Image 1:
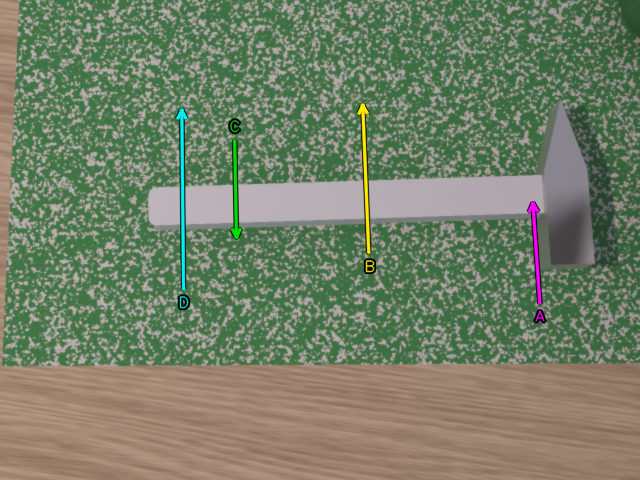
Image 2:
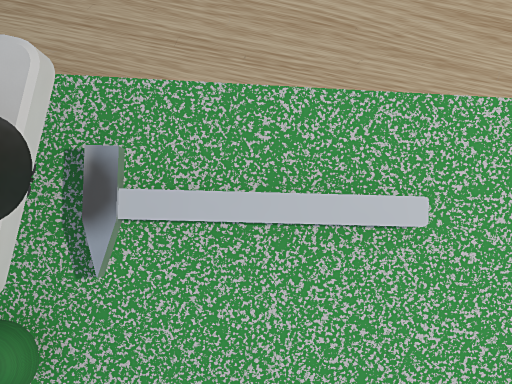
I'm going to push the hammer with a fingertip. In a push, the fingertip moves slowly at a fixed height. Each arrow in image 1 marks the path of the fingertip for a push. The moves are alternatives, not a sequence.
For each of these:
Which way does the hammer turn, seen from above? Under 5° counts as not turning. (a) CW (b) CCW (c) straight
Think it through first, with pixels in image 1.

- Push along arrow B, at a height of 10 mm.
Center of mass: [532, 201]
Path: [368, 252] to [362, 105]
Looking along the push, its line passes 90 mm left of the center of mass.
Pushing on the left turns it clockwise.
Answer: a

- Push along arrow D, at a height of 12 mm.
Center of mass: [532, 201]
Path: [183, 288] to [181, 110]
Looking along the push, its line passes 190 mm left of the center of mass.
Pushing on the left turns it clockwise.
Answer: a
